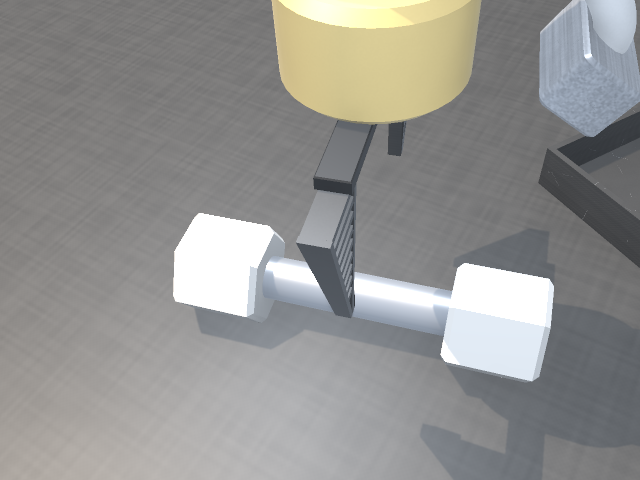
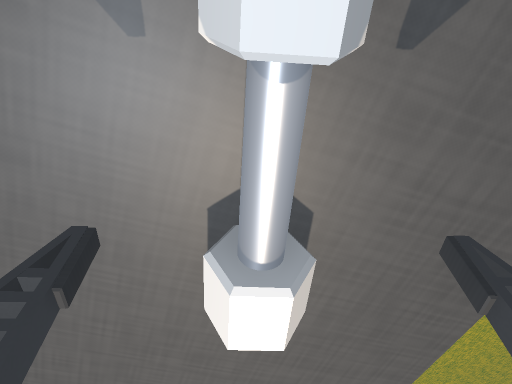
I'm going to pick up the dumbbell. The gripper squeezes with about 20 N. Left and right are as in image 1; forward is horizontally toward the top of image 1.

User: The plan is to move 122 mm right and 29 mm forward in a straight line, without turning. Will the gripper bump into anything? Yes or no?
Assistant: No
